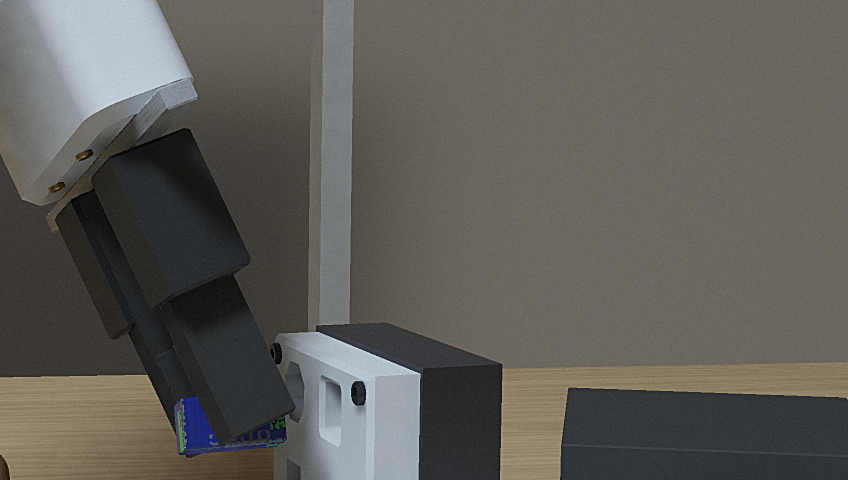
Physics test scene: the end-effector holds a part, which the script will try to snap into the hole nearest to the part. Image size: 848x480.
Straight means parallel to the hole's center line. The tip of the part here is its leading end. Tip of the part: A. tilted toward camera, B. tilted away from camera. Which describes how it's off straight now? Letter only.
A
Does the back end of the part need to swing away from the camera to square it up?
No
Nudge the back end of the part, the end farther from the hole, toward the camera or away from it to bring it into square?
Toward the camera
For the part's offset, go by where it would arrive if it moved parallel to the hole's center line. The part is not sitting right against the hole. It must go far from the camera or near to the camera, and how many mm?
Near to the camera, by 2.0 mm.
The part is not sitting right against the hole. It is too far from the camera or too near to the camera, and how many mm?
Too far from the camera, by 2.0 mm.
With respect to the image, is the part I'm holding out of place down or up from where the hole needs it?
down
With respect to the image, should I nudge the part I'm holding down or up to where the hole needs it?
up
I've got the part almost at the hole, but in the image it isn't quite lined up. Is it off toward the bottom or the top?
bottom
